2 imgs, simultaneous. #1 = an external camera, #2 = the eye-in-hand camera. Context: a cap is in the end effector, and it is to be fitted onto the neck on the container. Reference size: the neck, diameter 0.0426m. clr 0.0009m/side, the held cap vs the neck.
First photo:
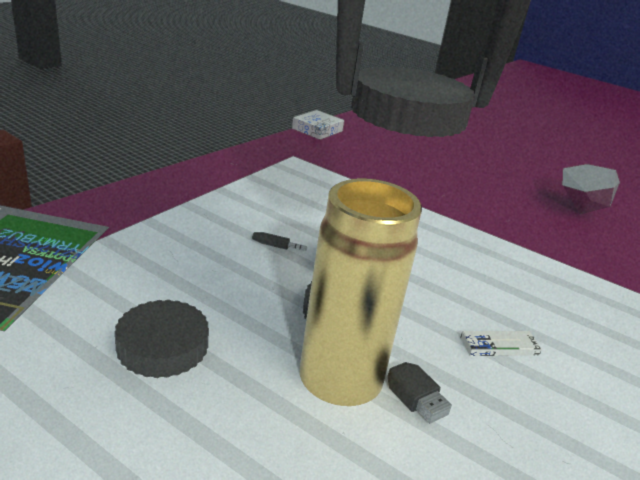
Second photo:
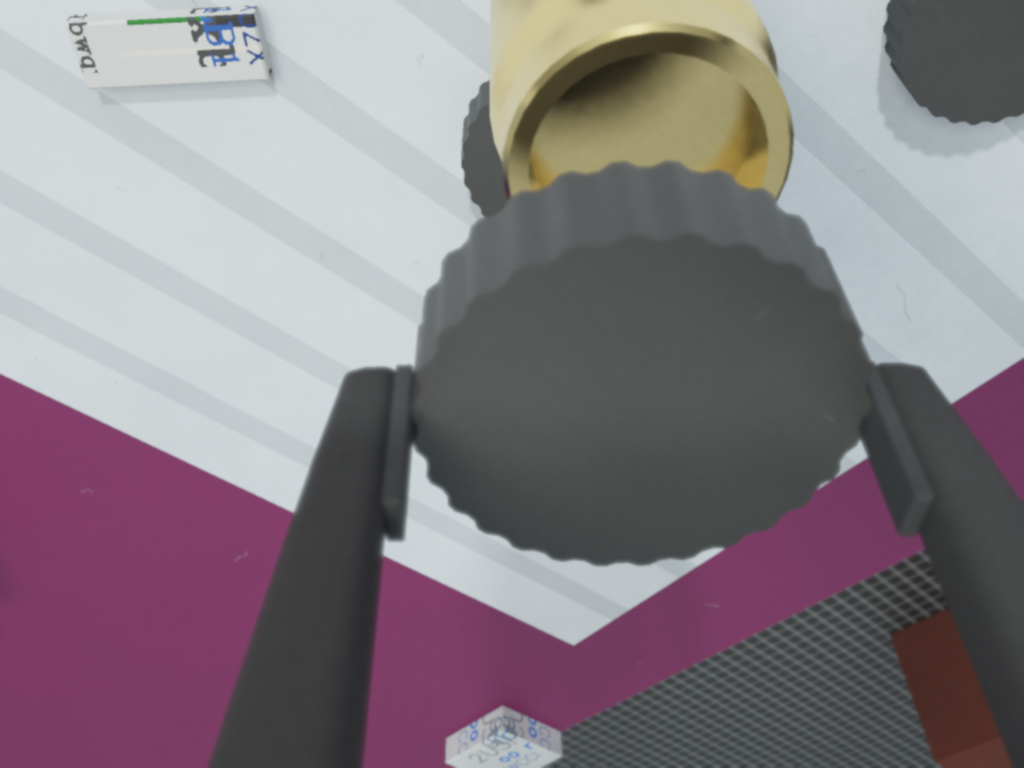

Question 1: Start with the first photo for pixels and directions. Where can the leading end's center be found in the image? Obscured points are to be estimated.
[408, 114]

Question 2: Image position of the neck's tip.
[375, 198]

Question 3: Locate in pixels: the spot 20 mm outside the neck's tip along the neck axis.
[383, 157]

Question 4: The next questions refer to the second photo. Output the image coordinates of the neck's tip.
[647, 169]

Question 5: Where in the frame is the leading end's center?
[626, 347]

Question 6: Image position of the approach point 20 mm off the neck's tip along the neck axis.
[666, 246]

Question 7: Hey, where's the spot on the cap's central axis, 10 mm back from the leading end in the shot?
[636, 406]

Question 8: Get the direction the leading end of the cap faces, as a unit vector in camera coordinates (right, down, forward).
[-0.01, -0.67, 0.74]

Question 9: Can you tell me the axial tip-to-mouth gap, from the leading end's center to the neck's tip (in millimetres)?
39.6

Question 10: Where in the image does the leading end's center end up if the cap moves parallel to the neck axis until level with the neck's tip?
[598, 173]

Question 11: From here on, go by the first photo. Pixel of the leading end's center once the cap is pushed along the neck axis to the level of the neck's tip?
[391, 198]

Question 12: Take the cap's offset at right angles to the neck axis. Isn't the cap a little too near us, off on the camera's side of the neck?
No

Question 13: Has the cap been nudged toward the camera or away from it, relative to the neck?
Away from it

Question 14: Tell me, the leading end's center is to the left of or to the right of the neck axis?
Right

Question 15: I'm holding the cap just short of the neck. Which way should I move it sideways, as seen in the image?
Left.
